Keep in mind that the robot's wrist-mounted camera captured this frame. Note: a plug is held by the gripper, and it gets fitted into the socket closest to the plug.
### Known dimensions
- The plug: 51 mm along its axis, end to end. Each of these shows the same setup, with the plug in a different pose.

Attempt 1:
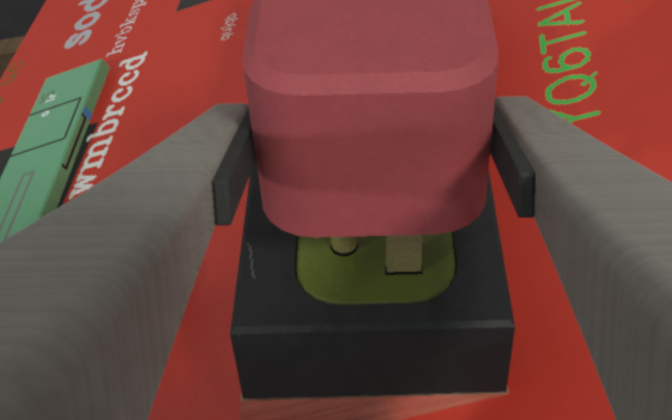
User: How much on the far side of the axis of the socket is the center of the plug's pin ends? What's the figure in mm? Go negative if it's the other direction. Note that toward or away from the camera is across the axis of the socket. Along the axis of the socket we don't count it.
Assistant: 0.0
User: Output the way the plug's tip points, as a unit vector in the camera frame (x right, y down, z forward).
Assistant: [0.02, 0.76, 0.65]

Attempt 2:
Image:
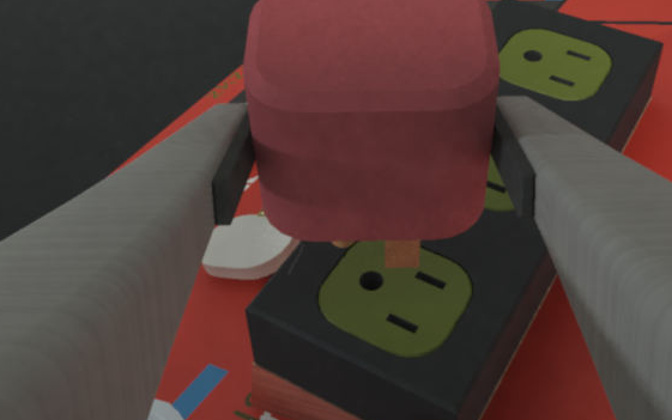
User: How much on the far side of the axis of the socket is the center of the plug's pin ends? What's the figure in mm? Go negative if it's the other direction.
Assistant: -4.8
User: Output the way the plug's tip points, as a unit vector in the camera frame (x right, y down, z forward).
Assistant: [0.01, 0.71, 0.71]

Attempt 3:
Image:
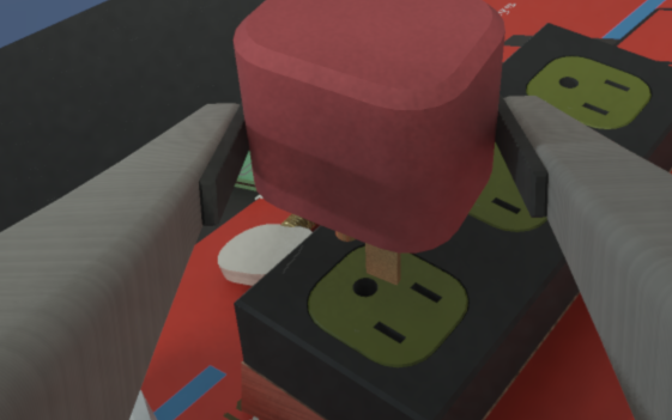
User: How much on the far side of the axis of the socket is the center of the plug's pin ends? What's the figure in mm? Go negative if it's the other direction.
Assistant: -2.8
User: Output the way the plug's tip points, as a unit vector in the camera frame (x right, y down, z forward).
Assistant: [0.02, 0.76, 0.65]

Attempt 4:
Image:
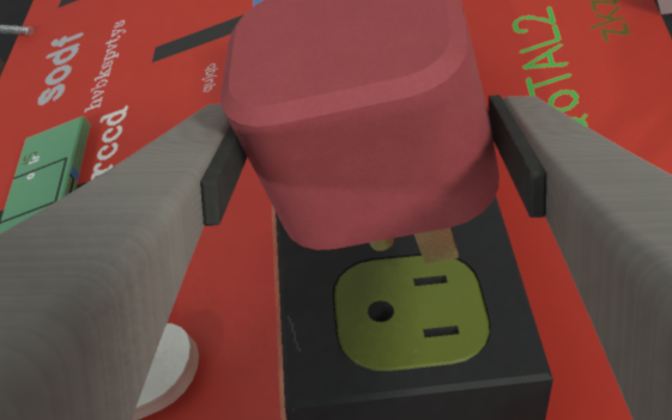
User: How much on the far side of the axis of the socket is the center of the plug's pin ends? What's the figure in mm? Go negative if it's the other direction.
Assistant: 4.3
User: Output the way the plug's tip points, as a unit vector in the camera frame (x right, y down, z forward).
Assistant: [0.25, 0.69, 0.67]

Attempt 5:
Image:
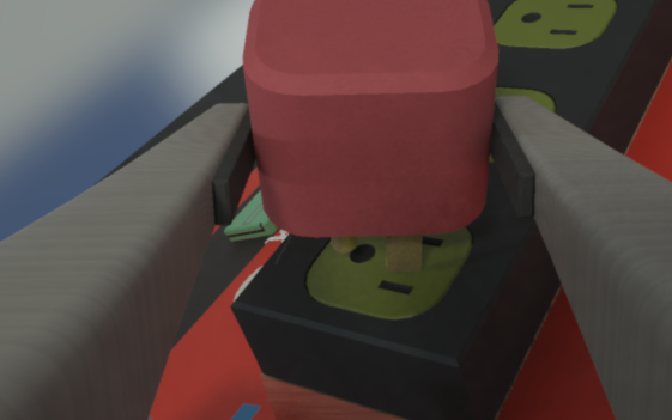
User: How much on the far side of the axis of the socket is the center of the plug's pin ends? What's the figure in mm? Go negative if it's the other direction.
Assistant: 0.9
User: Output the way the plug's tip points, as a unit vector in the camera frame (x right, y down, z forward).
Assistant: [0.02, 0.76, 0.65]

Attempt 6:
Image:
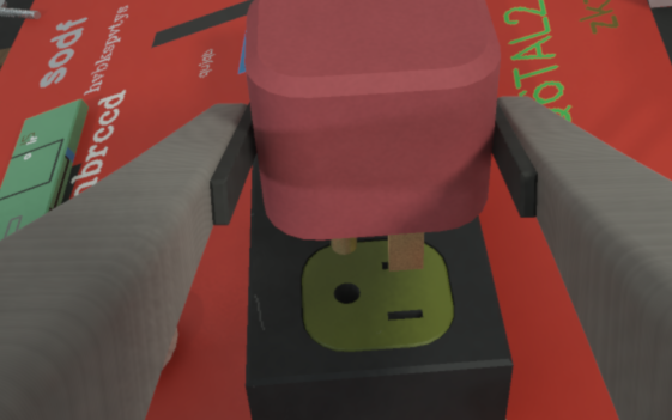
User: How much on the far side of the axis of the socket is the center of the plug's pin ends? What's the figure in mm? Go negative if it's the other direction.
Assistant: -0.2
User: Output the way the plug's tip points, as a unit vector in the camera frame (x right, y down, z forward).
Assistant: [0.02, 0.76, 0.65]

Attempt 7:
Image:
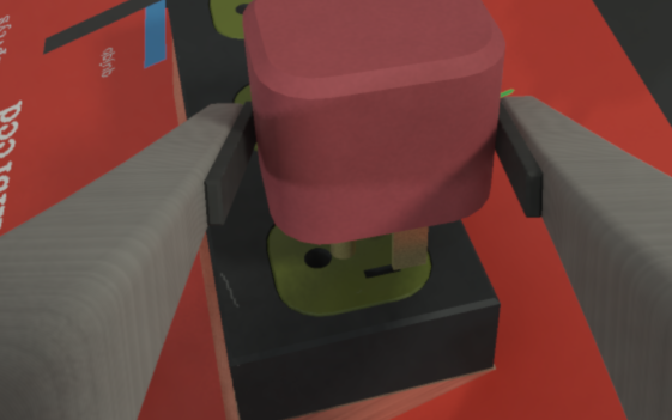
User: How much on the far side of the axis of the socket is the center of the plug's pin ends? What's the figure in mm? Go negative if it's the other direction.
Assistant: -1.4
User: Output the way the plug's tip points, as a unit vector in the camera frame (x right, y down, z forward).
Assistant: [0.01, 0.77, 0.64]

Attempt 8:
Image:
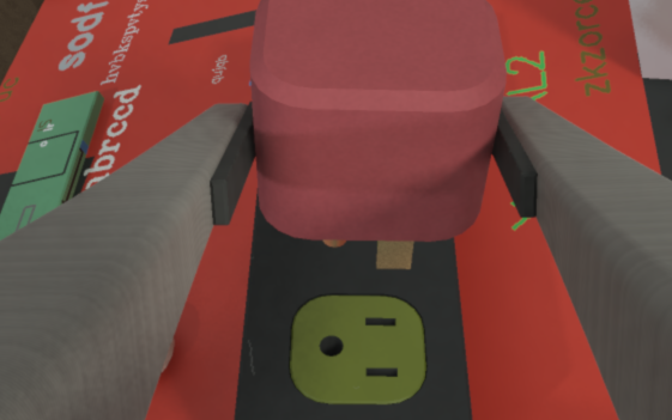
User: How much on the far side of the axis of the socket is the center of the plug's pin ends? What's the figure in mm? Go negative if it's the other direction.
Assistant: 0.0
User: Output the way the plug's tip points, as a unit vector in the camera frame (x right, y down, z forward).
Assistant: [-0.05, 0.71, 0.70]
